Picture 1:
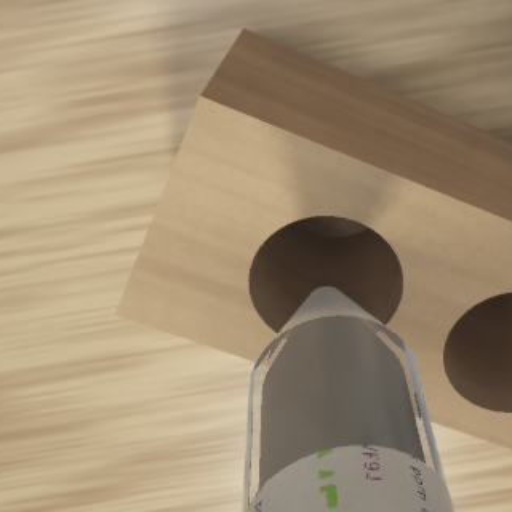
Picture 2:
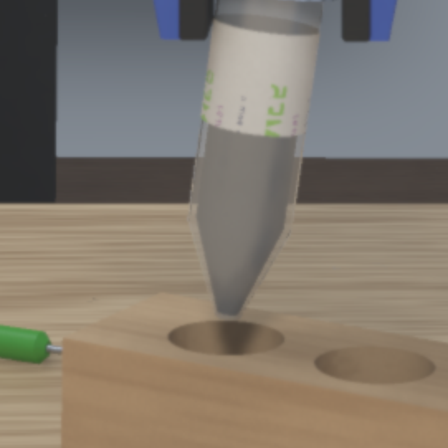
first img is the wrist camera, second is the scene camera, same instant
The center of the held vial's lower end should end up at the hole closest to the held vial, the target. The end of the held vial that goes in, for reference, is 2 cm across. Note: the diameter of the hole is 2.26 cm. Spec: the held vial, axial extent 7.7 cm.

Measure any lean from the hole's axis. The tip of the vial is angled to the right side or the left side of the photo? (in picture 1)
It is angled to the left side.
